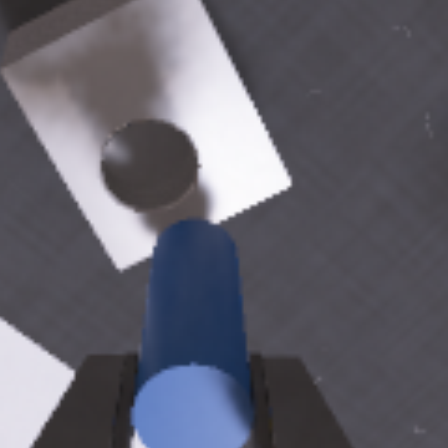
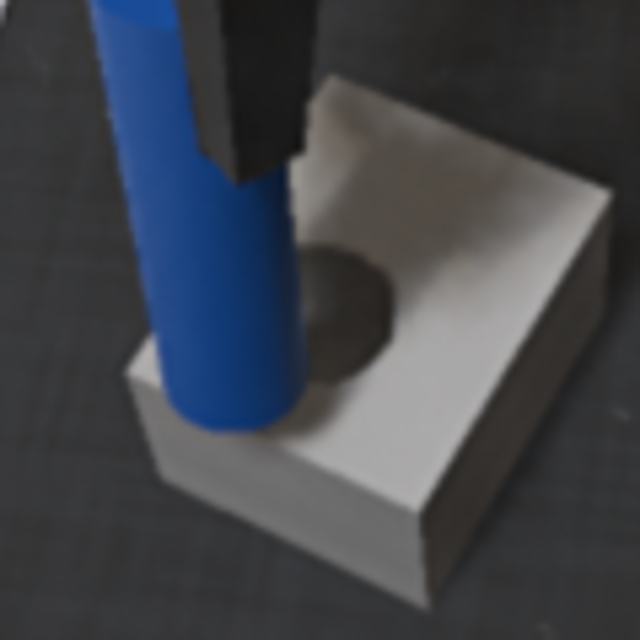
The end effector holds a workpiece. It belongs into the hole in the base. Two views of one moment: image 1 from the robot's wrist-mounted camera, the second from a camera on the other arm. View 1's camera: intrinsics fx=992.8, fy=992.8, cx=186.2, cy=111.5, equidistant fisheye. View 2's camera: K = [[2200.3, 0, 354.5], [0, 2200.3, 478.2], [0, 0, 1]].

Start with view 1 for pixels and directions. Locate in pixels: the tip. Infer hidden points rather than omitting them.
(194,258)
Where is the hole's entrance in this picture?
(149,166)
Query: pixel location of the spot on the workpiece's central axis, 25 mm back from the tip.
(194,307)
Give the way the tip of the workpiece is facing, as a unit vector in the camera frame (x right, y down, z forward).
[0.01, -0.23, 0.97]
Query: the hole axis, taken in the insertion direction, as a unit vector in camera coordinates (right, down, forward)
[-0.11, -0.33, 0.94]
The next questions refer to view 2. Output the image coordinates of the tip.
(236,374)
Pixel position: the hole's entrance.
(317,312)
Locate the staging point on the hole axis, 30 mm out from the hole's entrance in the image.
(296,185)
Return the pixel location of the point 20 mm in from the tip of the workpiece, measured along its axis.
(220,268)
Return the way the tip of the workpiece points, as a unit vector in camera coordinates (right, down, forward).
[0.05, 0.58, 0.81]
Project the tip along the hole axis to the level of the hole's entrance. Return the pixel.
(247,422)
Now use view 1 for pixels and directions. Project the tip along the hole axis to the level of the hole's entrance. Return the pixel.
(188,232)
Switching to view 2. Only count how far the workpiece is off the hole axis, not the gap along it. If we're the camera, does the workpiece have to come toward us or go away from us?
away from us
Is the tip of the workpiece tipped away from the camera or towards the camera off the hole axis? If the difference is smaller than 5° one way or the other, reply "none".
towards
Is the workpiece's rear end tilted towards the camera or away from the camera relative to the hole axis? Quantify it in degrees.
away, 9°
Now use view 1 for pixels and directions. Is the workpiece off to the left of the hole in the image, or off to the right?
It's off to the right.
